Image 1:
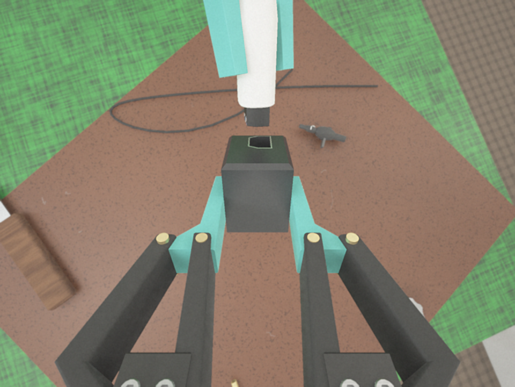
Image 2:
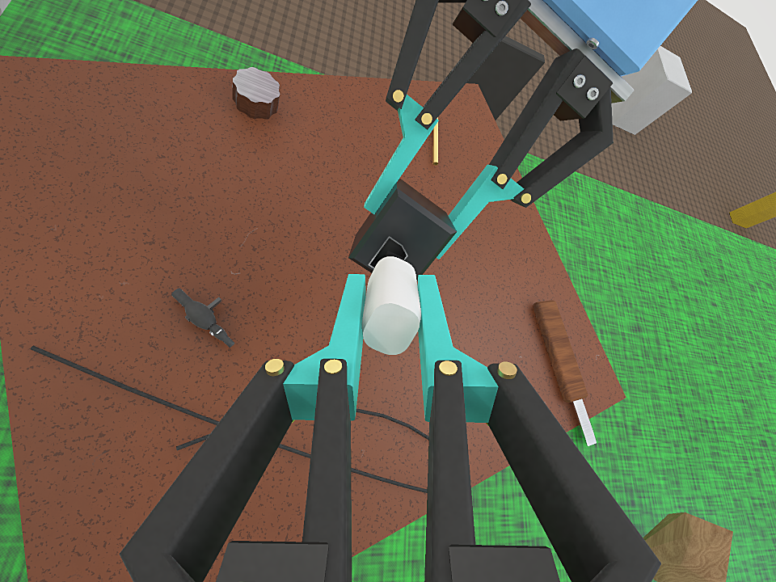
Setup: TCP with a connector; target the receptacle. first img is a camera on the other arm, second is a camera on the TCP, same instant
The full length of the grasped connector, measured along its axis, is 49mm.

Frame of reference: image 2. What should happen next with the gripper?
Roll the connector 9° clockwise, as seen from its tail end. Shift the connector 1 mm to the left and 2 mm toward the viewer. Then guide it straight in.
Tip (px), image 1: [256, 122]
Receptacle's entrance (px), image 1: [259, 141]
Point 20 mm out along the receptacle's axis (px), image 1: [260, 103]
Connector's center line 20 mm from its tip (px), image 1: [255, 79]
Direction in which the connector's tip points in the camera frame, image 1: [0.00, 0.83, 0.56]
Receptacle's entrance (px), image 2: [389, 258]
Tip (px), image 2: [391, 270]
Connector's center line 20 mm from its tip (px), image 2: [391, 290]
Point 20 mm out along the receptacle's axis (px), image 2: [389, 275]
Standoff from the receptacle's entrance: 10 mm
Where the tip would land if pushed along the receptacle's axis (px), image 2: [391, 262]
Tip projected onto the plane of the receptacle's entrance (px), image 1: [256, 141]
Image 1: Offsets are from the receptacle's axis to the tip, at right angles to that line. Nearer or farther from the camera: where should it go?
nearer
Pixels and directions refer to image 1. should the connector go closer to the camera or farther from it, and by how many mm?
closer to the camera, 1 mm
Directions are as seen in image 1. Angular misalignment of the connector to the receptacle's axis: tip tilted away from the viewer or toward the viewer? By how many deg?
0°
